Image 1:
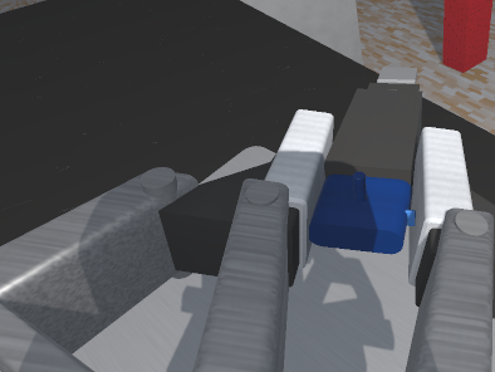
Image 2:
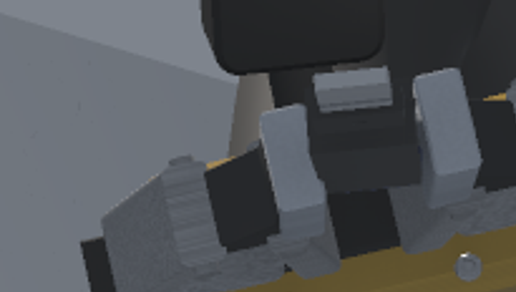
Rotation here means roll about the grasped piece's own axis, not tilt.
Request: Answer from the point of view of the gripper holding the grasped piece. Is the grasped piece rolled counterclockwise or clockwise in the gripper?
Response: Counterclockwise
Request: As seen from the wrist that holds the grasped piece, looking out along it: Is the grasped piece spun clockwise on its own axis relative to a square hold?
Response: No
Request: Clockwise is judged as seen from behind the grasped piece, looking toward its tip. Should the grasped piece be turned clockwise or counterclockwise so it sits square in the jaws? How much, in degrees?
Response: 9 deg clockwise
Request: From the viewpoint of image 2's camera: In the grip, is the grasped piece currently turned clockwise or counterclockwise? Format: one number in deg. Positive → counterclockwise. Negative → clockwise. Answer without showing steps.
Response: -9
